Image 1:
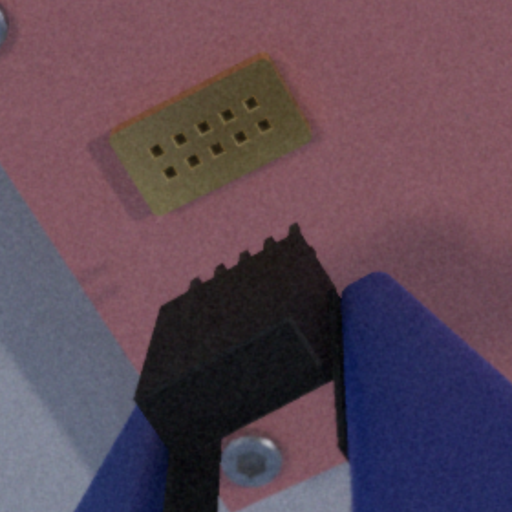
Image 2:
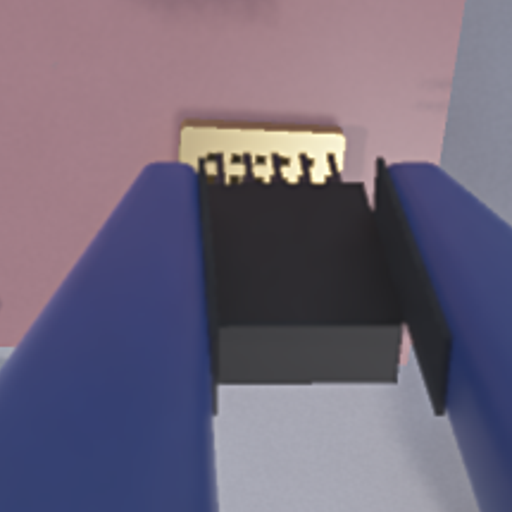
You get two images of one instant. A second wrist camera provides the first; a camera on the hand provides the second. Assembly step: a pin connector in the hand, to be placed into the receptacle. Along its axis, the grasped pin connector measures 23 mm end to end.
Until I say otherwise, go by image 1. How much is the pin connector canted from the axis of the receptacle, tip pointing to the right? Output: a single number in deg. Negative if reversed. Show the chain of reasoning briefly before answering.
Tip at (253, 266)
20 mm back along its center line: (235, 370)
If it were straight, that would be at (250, 387)
The difference has a component of 15.3 px to the left
At about 13.16 px/mm, that's 15.3 / 13.16 = 1.2 mm
Its tail end leans asin(1.2 / 20) = 3° that way, so its tip points to the right
=> 3
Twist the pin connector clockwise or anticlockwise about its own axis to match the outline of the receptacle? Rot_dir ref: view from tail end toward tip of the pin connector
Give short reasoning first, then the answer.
Across its tip, its midline runs from (201, 294) to (306, 237)
Matched to the receptacle, that would run from (199, 292) to (308, 240)
So it's rolled about 3° anticlockwise
=> Clockwise
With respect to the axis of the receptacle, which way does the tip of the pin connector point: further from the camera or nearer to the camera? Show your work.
Tip at (253, 266)
20 mm back along its center line: (235, 370)
If it were straight, that would be at (250, 387)
The difference has a component of 15.5 px nearer to the camera
At about 11.44 px/mm, that's 15.5 / 11.44 = 1.4 mm
Its tail end leans asin(1.4 / 20) = 4° that way, so its tip points further from the camera
=> Further
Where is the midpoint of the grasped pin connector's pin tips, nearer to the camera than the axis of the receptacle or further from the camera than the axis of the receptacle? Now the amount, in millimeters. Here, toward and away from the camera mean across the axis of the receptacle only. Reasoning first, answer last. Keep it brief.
Image 1: tip at (253, 266), receptacle at (210, 138)
Image 2: tip at (274, 166), receptacle at (259, 171)
Let g be the gap along the axis, d the offset away from image 1's camera, and s the offset to the right in image 1
s ≈ 4.6 mm
In image 1 it looks 10.8 mm out along the axis: 0.39 g + 0.92 d - 0.04 s = 10.8
In image 2 it looks -0.2 mm out along the axis: 0.51 g - 0.61 d - 0.61 s = -0.2
Solving: g = 12.9 mm, d = 6.5 mm
=> Further, 6.5 mm
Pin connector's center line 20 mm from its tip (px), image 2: (301, 322)
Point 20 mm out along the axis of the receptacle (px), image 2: (279, 287)
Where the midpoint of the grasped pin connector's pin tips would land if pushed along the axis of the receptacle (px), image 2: (261, 103)
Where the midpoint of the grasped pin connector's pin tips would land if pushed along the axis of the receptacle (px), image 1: (254, 204)
